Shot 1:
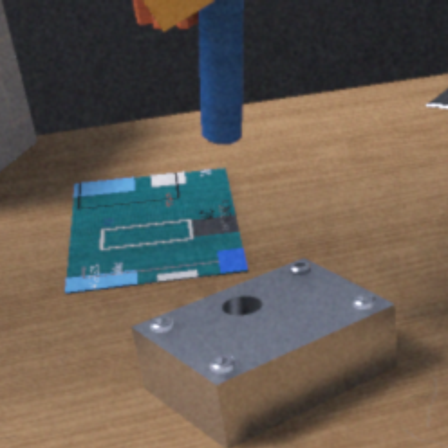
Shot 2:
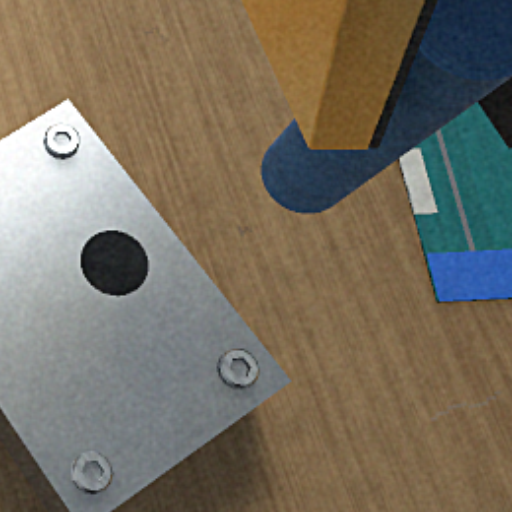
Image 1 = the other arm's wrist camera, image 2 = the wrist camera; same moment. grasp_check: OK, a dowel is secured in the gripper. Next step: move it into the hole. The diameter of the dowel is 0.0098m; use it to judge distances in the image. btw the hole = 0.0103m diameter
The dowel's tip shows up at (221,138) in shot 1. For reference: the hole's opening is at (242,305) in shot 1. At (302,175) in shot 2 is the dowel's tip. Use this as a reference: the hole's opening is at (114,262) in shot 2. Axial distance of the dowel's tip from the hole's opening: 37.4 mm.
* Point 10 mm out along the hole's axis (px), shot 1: (237,269)
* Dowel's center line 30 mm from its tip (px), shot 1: (221,10)
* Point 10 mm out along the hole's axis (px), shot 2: (126,242)
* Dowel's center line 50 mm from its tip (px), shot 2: (478,14)
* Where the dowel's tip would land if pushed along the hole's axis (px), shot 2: (218,265)
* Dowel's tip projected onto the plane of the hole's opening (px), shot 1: (241,277)
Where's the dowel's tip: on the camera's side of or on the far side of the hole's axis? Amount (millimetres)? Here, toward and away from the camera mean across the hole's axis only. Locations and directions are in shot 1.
Far side, 16 mm
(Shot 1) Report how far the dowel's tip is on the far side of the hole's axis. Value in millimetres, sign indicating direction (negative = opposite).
16
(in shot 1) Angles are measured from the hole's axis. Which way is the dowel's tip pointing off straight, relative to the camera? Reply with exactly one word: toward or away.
away
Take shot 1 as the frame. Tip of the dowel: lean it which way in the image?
Right
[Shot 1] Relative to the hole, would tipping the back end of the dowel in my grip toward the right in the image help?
No
